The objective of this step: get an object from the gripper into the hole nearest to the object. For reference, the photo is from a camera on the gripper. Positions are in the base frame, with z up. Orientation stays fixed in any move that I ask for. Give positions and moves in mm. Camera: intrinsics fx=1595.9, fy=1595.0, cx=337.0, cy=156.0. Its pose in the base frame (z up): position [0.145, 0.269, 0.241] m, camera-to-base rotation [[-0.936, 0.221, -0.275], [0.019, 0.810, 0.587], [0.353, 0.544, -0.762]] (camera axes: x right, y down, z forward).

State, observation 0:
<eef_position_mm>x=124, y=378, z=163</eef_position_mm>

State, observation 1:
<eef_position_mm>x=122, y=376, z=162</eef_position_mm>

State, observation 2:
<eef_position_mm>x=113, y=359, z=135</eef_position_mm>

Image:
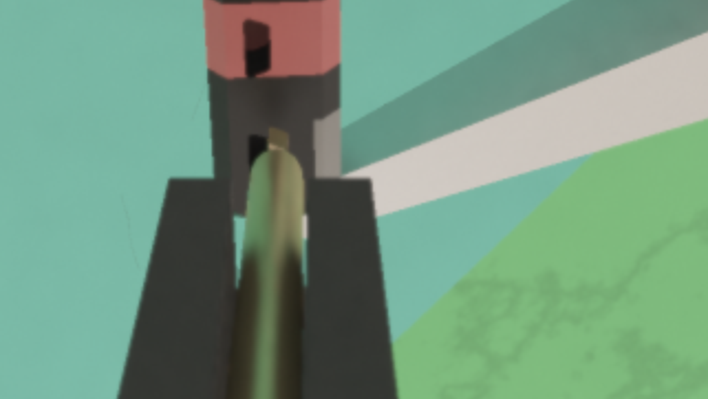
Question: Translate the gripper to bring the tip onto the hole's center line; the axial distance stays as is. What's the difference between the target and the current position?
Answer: x=2, y=4, z=-1
